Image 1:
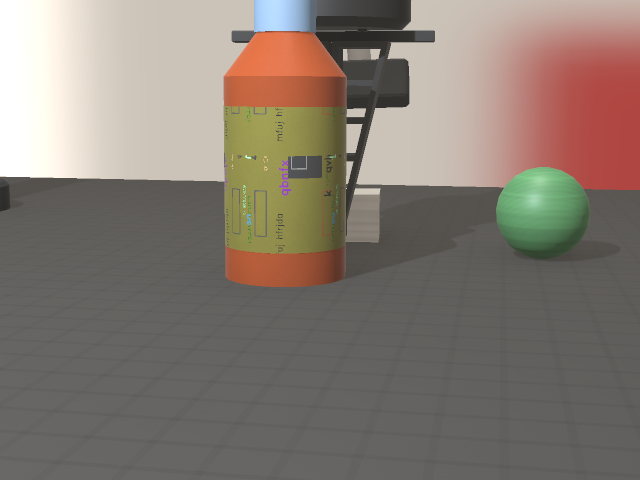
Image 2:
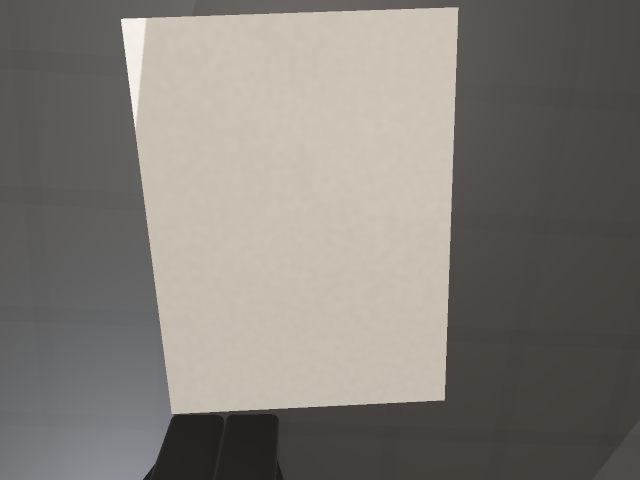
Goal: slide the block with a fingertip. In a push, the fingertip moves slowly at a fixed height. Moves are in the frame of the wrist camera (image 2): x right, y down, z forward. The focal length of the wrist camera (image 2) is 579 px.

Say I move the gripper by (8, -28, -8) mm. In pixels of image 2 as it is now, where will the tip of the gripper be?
(275, 283)

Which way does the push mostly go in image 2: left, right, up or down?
up

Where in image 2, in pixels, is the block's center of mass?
(300, 195)

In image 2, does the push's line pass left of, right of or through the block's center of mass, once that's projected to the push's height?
Through it

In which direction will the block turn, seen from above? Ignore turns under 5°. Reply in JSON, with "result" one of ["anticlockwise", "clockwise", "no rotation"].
{"result": "no rotation"}
